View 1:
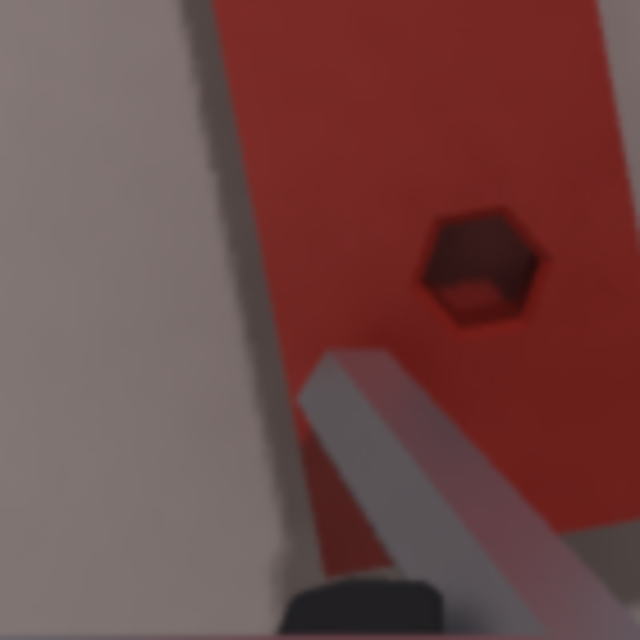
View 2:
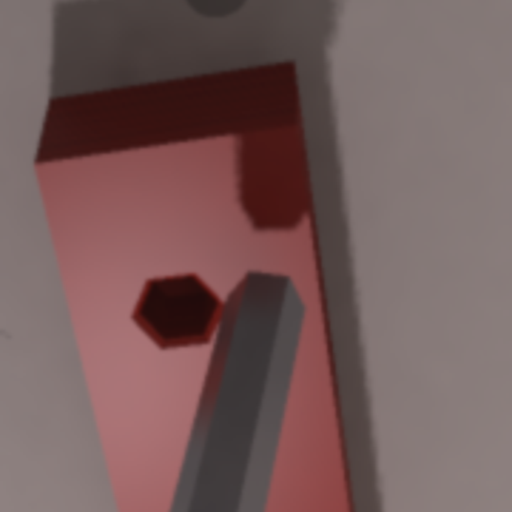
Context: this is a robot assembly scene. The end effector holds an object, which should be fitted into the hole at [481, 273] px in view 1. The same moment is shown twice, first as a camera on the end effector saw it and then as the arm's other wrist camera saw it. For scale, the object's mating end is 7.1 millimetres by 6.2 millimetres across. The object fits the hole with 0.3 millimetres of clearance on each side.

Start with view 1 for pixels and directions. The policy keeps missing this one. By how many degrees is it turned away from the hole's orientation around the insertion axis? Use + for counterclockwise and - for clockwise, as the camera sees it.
-13°
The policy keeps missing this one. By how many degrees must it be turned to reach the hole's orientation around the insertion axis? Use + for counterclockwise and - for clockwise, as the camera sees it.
13°
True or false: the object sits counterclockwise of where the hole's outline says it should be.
False.
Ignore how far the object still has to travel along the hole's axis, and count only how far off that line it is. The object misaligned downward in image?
Yes
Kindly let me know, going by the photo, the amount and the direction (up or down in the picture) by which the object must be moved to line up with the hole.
Up, 6.5 mm
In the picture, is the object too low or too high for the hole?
It's too low in the picture.
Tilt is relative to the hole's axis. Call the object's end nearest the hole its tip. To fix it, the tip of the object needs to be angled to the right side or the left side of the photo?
It needs to be angled to the right side.
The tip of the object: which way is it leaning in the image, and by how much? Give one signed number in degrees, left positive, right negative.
7°
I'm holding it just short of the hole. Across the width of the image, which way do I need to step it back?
To the right.
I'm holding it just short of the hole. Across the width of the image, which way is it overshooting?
To the left.
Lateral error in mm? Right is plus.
-8.1 mm
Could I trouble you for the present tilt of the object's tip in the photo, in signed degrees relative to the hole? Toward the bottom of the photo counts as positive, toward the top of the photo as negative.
+2°
